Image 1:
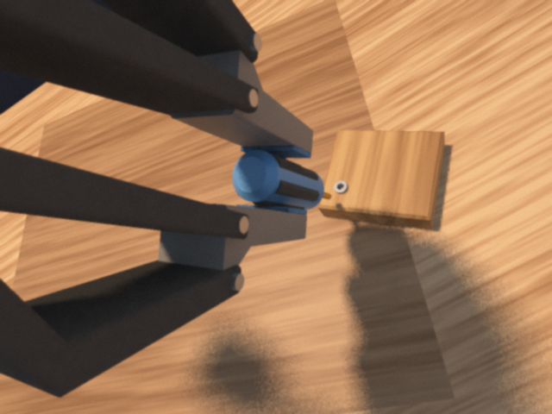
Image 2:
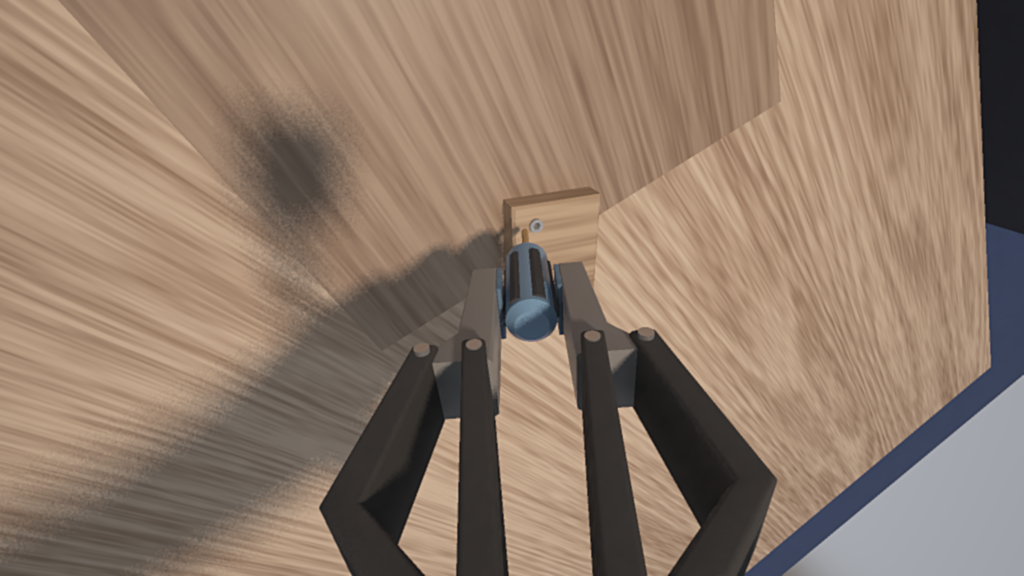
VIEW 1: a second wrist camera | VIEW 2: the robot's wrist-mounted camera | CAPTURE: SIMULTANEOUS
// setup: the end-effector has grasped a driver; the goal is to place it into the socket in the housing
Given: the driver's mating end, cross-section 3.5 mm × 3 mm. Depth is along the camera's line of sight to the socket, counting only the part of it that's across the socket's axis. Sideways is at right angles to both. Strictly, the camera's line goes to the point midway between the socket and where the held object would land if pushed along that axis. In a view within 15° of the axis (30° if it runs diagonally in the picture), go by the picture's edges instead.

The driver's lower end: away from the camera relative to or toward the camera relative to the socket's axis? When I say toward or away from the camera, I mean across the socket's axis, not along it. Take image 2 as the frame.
Toward
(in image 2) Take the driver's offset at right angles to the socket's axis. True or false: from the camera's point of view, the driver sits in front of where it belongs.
True
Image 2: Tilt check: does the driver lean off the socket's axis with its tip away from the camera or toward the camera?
Away
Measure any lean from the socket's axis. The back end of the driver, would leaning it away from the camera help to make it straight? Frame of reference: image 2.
Yes
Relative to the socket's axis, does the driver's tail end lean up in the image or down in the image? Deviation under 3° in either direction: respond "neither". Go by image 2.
Down
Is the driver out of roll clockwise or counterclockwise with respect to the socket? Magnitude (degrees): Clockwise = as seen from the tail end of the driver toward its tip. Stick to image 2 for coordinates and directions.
Hard to tell from this view: somewhere between 9° clockwise and 28° counterclockwise. I'd look again from closer, or from another side.
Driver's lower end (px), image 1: (328, 196)
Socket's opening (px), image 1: (340, 186)
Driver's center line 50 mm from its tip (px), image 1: (289, 185)
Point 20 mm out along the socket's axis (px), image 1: (331, 169)
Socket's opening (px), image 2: (536, 226)
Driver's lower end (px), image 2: (524, 231)
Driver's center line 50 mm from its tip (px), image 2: (528, 279)
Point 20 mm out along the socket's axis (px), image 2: (552, 241)
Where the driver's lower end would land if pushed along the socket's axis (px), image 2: (519, 225)
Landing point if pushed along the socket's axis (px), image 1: (332, 202)
